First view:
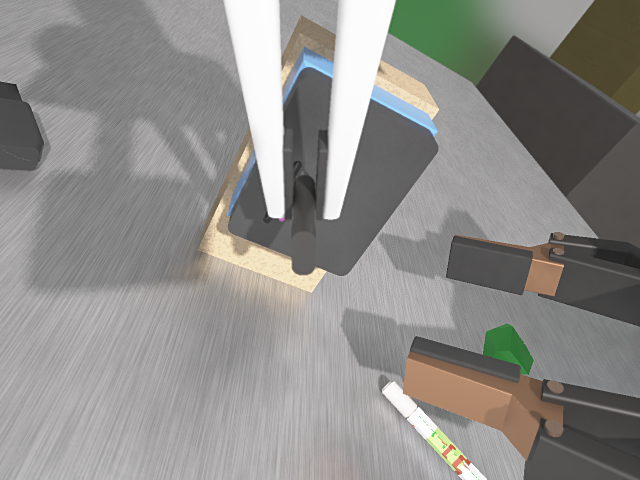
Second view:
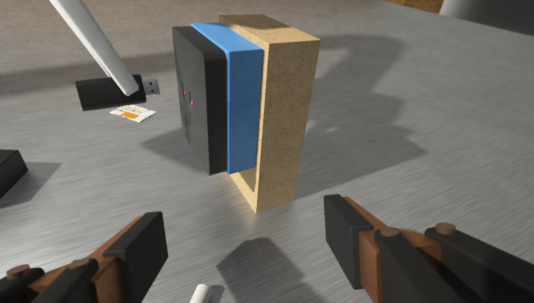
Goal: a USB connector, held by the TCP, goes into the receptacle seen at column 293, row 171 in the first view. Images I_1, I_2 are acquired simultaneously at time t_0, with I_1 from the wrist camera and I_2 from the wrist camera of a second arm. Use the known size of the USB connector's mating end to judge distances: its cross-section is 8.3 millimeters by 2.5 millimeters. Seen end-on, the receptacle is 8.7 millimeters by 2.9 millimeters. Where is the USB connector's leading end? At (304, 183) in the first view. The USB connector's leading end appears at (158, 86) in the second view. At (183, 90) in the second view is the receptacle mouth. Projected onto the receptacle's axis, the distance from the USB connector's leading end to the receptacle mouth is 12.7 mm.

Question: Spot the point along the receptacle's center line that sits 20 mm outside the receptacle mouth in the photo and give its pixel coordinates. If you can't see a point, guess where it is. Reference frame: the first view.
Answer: (292, 204)

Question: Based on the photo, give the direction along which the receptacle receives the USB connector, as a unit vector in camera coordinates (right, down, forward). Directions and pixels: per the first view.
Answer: [-0.02, -0.60, 0.80]

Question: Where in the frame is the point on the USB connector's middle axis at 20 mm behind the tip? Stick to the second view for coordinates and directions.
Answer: (114, 92)

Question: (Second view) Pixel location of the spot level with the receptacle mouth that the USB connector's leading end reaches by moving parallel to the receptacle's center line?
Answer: (183, 83)

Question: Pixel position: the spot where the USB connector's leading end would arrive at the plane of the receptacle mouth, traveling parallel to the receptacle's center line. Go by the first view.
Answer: (304, 163)

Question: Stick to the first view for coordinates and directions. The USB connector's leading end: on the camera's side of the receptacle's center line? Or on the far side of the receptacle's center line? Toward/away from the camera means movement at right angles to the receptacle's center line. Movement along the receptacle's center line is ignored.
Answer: camera's side

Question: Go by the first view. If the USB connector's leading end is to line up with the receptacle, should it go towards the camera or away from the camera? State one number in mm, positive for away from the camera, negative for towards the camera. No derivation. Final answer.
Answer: +3

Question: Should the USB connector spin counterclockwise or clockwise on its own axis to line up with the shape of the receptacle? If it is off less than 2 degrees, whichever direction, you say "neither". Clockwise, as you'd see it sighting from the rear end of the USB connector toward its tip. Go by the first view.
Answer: clockwise

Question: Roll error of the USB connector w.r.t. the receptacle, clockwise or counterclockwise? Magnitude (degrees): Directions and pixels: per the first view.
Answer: 26 degrees counterclockwise

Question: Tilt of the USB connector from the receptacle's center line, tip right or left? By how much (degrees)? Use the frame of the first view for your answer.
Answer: 0 degrees

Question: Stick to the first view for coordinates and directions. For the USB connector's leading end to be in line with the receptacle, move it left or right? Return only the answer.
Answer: left

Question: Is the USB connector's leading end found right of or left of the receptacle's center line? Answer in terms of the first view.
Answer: right
